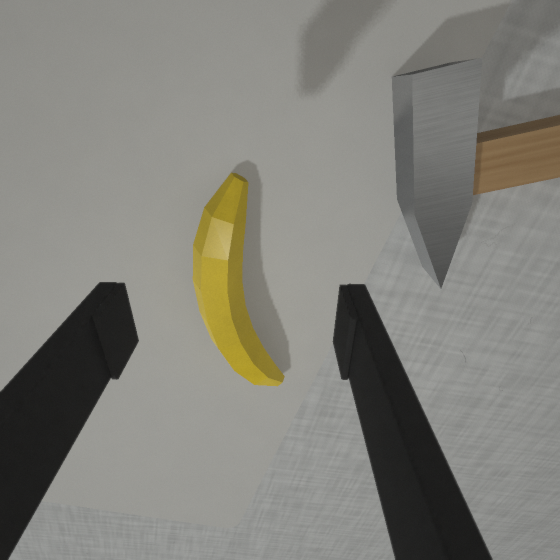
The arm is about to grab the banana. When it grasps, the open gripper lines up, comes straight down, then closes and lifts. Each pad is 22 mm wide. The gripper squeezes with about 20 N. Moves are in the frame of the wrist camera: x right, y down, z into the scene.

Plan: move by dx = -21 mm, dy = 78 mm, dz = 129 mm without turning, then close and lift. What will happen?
The fingers miss it, and close on air.
